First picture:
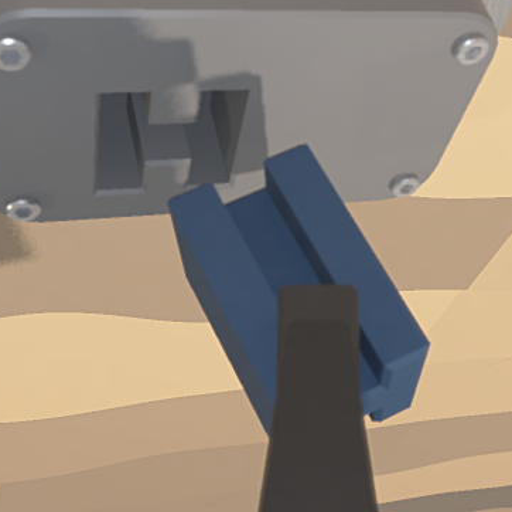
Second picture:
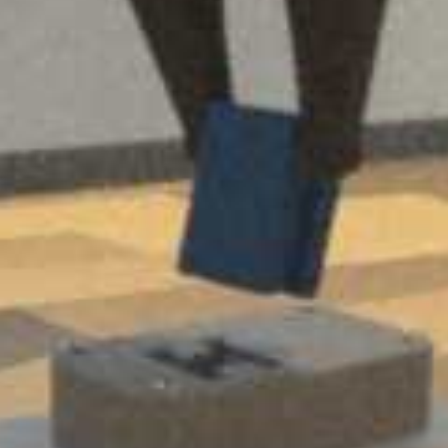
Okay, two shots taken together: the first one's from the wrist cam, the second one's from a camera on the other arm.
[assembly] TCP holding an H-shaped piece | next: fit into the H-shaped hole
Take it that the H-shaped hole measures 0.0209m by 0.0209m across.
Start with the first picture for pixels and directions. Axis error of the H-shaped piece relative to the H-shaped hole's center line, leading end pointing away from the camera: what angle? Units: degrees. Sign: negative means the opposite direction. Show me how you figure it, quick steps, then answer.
If it were straight, the H-shaped piece would be seen about 55° from end-on
It's seen about 59° from end-on
Its tail end leans 59 - 55 = 4° away from the camera, so its leading end points toward the camera
Answer: -4
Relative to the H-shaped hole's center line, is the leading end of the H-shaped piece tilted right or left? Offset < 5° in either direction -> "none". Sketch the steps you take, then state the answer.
Leading end at (240, 209)
10 mm back along its center line: (271, 264)
If it were straight, that would be at (255, 267)
The difference has a component of 16.3 px right
At about 7.24 px/mm, that's 16.3 / 7.24 = 2.3 mm
Its tail end leans asin(2.3 / 10) = 13° that way, so its leading end points left
Answer: Left
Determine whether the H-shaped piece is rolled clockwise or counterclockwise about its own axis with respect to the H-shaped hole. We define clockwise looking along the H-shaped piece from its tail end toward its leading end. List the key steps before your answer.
Across its leading end, its midline runs from (179, 235) to (299, 184)
Matched to the H-shaped hole, that would run from (179, 226) to (297, 193)
So it's rolled about 13° counterclockwise
Answer: Counterclockwise
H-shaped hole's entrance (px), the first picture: (171, 145)
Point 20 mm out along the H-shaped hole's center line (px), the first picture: (196, 257)
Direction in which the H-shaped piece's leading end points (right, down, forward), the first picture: [-0.46, -0.81, 0.37]
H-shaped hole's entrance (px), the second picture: (217, 357)
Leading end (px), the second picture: (246, 286)
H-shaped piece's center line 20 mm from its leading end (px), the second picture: (266, 186)
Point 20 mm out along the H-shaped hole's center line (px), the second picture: (220, 258)
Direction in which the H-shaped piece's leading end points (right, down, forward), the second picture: [-0.19, 0.98, 0.10]
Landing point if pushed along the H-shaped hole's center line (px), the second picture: (244, 350)
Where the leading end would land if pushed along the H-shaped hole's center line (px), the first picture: (222, 138)
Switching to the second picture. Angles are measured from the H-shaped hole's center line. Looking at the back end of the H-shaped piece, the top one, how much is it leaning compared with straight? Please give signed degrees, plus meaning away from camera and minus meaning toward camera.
+9°
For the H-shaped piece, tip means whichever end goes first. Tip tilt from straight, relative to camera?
9° toward the camera.
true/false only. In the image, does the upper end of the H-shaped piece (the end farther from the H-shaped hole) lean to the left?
false
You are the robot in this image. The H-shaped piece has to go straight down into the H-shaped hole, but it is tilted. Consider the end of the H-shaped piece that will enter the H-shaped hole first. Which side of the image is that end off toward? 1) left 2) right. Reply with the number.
1
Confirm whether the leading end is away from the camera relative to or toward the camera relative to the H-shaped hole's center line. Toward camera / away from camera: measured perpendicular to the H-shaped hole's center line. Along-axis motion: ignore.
Away
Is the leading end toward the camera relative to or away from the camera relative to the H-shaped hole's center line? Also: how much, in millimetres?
Away, 5.7 mm
